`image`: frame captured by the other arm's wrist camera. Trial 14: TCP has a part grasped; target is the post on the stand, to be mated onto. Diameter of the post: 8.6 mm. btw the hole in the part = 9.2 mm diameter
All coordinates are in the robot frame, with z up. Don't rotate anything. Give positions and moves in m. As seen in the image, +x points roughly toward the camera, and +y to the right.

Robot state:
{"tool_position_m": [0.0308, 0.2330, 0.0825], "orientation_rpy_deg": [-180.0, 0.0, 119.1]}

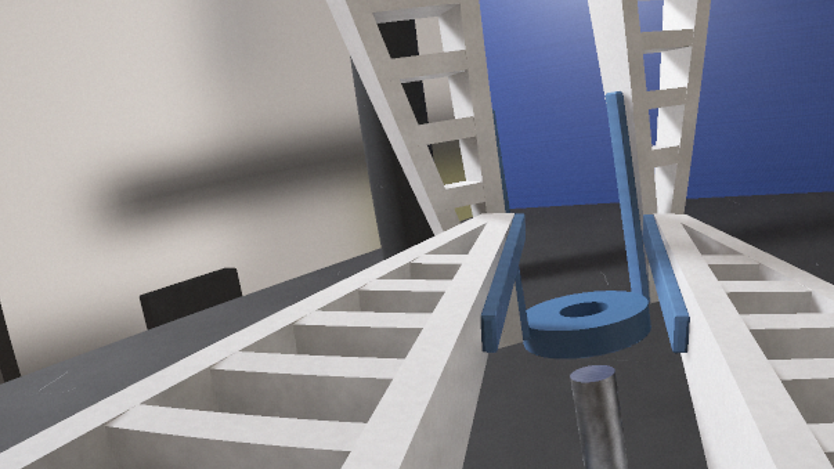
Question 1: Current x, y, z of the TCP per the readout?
[0.0308, 0.2330, 0.0825]
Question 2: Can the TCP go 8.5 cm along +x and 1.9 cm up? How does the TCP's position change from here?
[0.0850, 0.0000, 0.0190]
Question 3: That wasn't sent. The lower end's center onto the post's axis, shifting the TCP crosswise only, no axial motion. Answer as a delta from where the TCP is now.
[0.0002, -0.0001, 0.0000]
